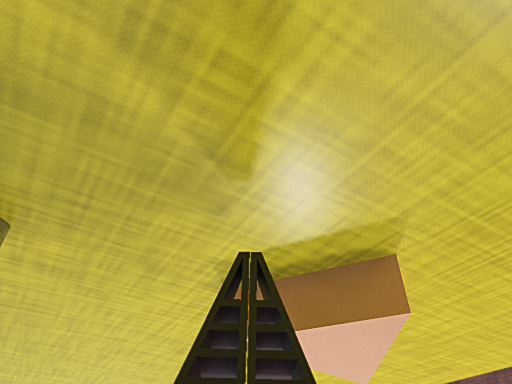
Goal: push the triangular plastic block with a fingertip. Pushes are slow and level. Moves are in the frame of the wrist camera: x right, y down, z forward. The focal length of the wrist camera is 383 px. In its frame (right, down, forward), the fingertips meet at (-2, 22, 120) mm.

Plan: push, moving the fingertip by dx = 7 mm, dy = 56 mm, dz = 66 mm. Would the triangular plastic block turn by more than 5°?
Yes.
